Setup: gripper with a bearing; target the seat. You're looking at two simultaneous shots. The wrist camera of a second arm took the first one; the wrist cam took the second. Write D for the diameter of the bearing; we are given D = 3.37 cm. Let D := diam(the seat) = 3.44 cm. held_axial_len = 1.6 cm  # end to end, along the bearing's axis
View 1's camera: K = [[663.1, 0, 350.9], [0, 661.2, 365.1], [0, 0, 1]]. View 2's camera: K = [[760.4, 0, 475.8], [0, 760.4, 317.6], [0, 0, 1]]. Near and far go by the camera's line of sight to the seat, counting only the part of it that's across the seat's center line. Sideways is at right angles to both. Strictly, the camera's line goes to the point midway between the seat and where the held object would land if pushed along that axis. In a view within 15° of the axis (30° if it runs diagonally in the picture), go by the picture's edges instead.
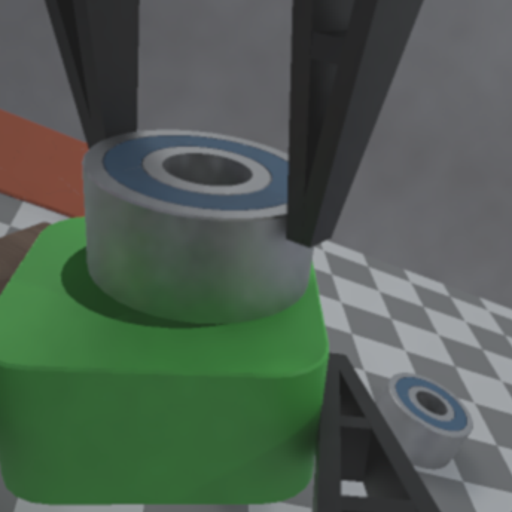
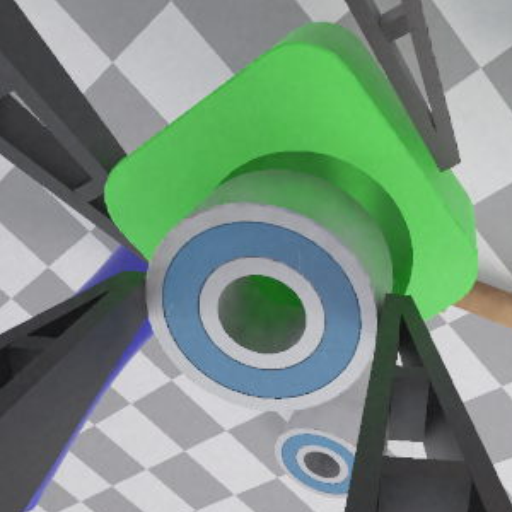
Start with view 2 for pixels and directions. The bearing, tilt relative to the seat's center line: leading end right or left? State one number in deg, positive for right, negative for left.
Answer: 3

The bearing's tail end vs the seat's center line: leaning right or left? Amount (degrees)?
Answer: left, 3 degrees

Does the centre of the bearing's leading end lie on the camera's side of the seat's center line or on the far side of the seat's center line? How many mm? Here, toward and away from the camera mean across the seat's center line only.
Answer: far side, 3.2 mm

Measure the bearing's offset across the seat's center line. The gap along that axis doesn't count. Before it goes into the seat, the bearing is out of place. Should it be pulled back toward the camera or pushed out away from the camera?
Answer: Pulled back
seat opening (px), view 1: (179, 272)
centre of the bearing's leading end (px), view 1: (202, 265)
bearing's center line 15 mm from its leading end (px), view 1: (207, 173)
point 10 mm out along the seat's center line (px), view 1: (178, 211)
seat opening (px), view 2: (306, 255)
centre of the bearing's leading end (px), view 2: (289, 270)
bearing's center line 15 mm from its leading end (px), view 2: (263, 313)
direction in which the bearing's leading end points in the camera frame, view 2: [0.03, -0.46, 0.89]
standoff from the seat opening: 1.4 mm
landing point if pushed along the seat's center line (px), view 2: (290, 267)
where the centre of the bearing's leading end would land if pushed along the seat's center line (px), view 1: (202, 273)
